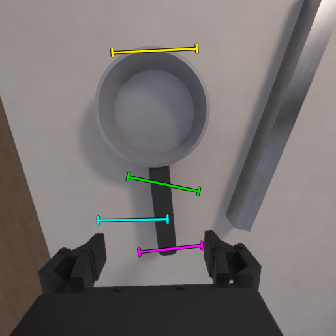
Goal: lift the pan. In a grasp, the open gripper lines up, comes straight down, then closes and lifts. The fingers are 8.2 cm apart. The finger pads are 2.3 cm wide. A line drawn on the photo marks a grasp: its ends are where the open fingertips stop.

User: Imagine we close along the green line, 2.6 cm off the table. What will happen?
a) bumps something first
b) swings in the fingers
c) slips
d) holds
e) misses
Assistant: d
